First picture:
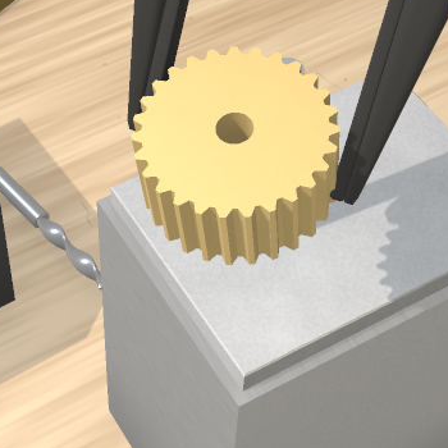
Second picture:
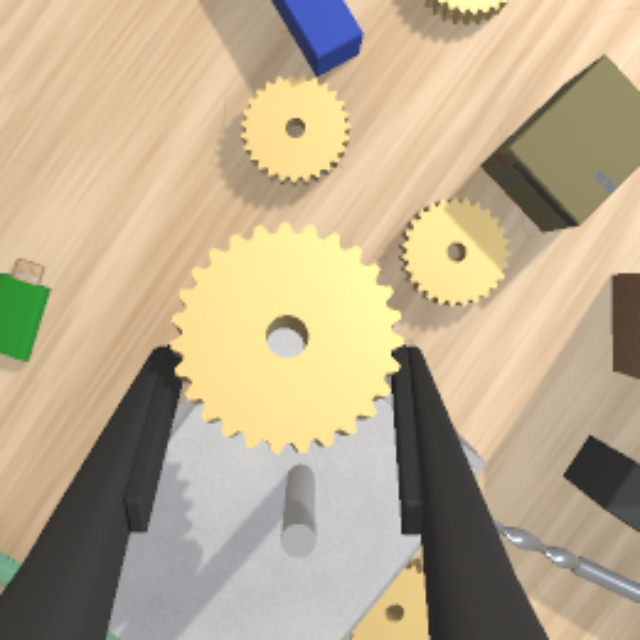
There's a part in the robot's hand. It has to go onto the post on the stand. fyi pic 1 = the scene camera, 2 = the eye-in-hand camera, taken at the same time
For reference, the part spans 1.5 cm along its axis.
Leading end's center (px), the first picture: [239, 179]
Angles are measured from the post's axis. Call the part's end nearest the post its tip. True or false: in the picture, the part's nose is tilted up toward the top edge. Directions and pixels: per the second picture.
False
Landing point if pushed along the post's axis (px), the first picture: [238, 191]
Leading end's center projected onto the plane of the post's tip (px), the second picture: [285, 346]
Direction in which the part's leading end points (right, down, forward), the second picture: [-0.08, 0.10, 0.99]
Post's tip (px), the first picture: [288, 68]
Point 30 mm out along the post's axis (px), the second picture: [296, 599]
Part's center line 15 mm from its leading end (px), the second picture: [287, 336]
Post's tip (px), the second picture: [298, 541]
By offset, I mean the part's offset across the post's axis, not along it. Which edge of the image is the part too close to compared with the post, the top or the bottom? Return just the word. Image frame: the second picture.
top
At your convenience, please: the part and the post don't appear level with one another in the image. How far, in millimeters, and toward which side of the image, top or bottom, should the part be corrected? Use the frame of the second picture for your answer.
Toward the bottom, 32 mm
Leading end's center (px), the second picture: [284, 347]
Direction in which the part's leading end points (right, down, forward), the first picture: [0.11, 0.54, 0.83]
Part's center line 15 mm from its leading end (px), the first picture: [234, 129]
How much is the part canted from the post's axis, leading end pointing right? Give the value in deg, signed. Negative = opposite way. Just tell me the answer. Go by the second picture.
-3
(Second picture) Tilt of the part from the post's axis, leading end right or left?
Left
